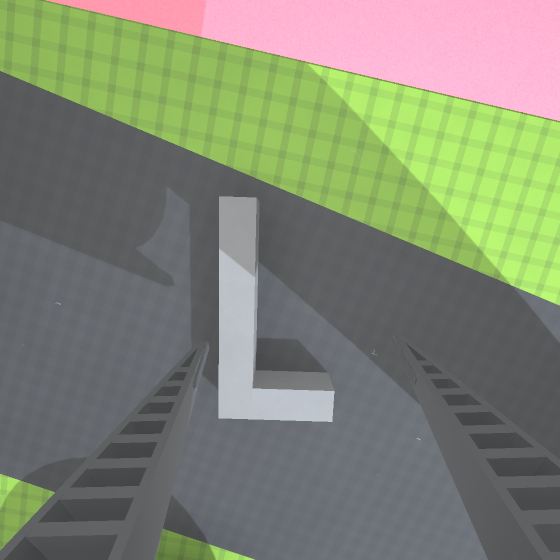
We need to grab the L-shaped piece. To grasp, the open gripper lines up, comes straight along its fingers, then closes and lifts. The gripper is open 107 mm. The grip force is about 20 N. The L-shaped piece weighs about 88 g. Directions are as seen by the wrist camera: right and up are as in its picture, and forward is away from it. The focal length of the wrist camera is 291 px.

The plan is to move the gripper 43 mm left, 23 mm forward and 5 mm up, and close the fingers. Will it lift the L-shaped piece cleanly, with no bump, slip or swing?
Yes.

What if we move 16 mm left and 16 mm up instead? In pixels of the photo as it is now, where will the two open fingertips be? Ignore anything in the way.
(181, 317) and (363, 312)

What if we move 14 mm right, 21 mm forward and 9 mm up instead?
(237, 324) and (400, 319)
